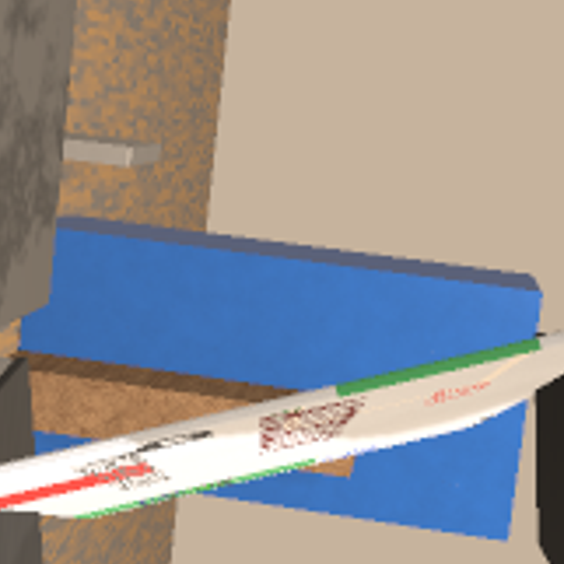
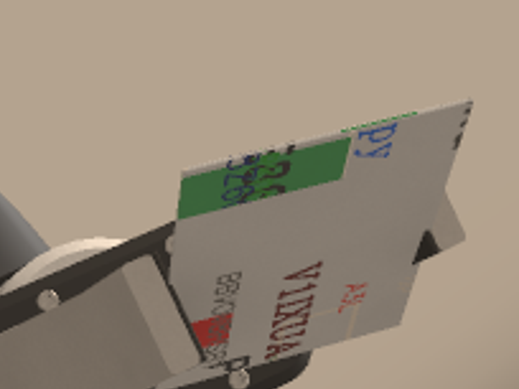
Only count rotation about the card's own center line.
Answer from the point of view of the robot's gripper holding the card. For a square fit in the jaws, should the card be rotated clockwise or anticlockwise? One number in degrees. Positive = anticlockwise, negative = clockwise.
-11
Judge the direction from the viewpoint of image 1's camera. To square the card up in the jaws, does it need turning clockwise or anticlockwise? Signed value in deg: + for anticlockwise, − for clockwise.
-11
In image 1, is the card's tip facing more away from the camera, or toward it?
away
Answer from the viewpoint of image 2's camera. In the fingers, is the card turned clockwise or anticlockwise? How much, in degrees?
clockwise, 11 degrees
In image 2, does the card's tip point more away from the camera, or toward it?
toward
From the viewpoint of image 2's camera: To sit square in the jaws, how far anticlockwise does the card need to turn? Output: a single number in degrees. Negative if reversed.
11
